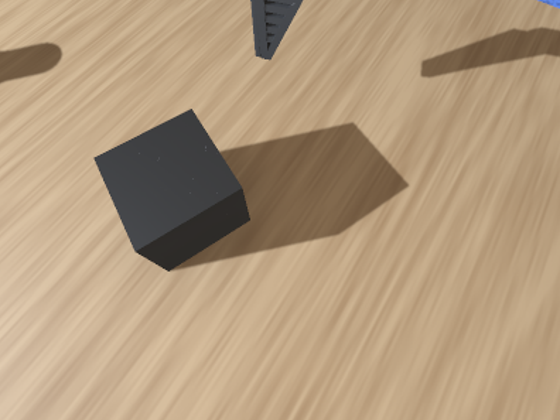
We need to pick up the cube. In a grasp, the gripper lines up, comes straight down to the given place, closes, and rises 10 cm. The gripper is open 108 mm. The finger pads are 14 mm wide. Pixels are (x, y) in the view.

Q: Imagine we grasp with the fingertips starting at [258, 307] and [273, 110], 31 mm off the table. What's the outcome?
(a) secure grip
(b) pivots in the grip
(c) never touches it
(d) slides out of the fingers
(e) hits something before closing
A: c
